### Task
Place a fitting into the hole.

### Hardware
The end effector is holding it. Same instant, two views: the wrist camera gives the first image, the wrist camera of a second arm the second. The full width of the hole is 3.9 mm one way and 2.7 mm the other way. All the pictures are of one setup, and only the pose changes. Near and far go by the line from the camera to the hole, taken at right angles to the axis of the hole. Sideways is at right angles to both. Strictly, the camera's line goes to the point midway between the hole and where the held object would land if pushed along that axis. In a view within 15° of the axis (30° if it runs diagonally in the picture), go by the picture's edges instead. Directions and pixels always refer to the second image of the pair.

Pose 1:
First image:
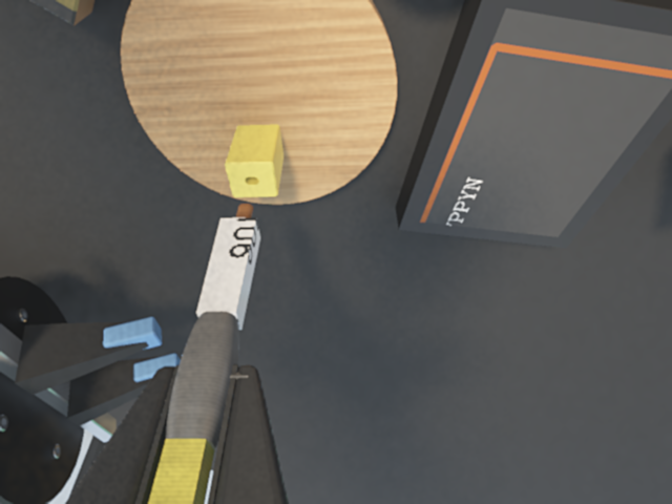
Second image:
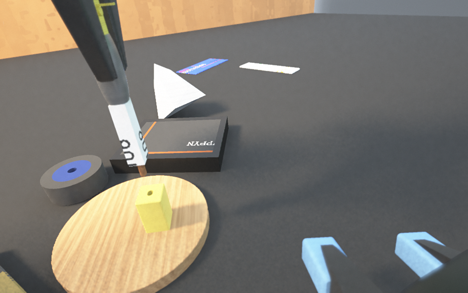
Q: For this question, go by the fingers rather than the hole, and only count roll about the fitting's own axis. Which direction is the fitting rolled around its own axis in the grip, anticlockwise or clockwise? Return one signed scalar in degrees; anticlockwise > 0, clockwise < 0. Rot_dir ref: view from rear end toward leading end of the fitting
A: 0.0
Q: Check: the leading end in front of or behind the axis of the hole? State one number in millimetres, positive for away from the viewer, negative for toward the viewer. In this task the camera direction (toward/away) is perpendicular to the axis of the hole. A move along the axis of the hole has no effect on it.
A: 0
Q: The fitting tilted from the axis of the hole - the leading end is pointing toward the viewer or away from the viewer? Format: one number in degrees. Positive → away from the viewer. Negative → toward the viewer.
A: 0.0
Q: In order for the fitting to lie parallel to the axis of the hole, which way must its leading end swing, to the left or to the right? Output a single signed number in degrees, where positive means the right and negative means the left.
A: 0.0
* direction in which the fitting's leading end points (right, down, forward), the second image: [0.08, 0.85, 0.53]
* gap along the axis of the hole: 11 mm

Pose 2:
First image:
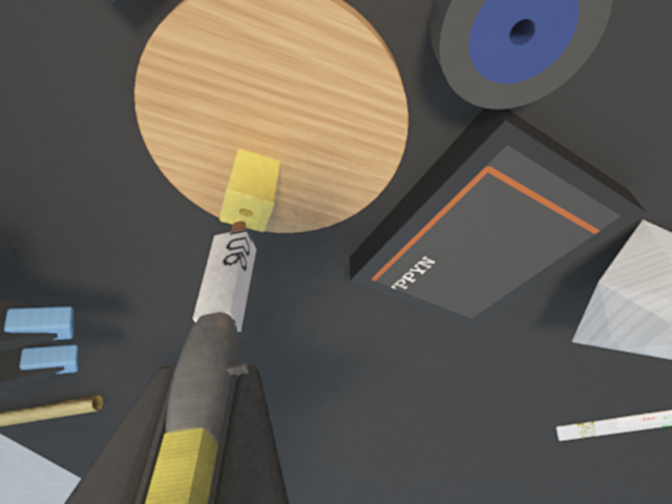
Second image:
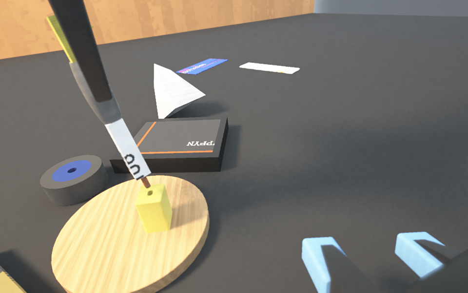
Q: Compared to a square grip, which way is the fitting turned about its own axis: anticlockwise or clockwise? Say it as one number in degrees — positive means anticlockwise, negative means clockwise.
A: +10.7
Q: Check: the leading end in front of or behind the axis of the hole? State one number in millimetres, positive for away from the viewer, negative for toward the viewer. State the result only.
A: -1
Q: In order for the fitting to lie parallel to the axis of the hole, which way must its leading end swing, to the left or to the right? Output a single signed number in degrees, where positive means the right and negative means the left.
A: -7.4
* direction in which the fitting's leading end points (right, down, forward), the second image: [0.21, 0.82, 0.52]
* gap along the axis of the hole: 5 mm

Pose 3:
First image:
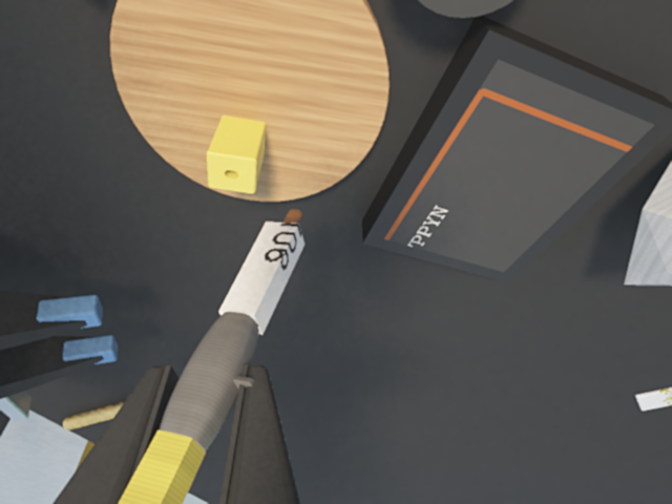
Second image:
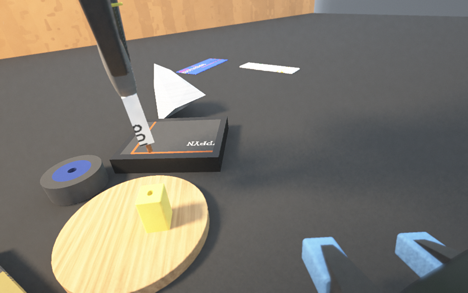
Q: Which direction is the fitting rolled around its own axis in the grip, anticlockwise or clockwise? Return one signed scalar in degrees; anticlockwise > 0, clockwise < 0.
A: +7.4
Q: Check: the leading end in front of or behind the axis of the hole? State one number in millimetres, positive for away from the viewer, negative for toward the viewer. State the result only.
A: +17
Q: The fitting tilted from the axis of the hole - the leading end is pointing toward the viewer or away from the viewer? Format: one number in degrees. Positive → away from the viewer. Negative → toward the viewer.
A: +13.1
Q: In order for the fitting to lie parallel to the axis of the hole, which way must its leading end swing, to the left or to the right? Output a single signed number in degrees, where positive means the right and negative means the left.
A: -3.2
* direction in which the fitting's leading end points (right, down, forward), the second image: [0.03, 0.71, 0.71]
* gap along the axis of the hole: 12 mm
